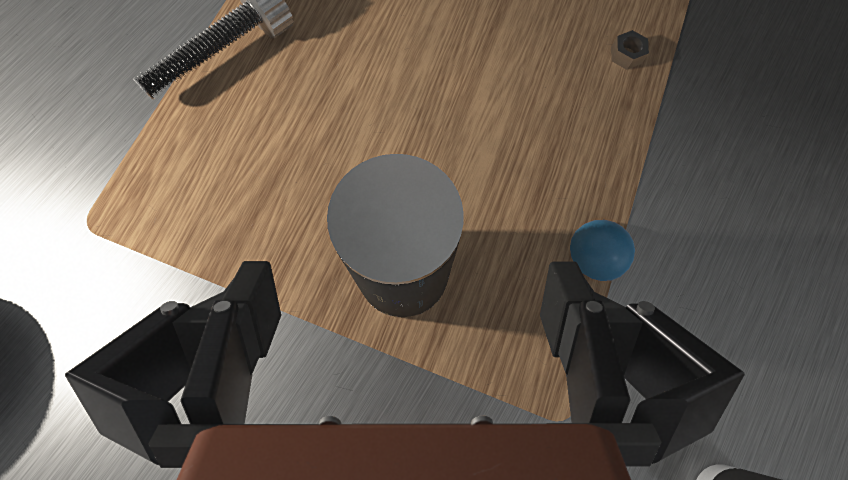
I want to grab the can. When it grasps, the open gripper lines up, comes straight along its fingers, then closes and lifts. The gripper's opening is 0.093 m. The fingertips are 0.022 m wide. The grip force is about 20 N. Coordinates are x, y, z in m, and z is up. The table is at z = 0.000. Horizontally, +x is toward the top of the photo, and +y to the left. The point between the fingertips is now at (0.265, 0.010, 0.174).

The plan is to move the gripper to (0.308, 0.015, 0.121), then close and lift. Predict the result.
It's held firmly, and lifts cleanly.
